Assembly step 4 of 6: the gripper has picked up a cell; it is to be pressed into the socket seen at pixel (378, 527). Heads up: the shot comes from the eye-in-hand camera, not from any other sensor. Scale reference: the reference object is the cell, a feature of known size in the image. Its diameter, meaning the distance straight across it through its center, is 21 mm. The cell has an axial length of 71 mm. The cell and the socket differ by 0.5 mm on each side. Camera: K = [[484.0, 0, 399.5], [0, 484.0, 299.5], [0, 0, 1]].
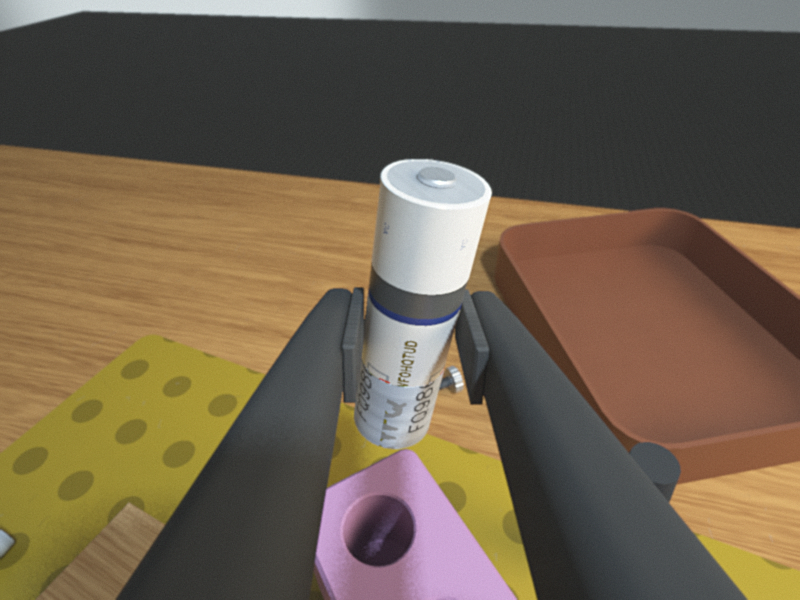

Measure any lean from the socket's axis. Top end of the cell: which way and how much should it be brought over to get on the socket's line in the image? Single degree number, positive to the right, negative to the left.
-9°

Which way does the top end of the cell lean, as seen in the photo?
Right

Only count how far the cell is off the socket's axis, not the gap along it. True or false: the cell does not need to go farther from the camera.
True

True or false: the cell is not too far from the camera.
False

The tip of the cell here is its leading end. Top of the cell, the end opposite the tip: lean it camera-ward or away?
Camera-ward

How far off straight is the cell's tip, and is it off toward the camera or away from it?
2°, toward the camera

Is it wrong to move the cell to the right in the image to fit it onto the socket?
Yes

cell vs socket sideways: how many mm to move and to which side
6.3 mm, left

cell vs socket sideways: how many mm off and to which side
6.3 mm, right
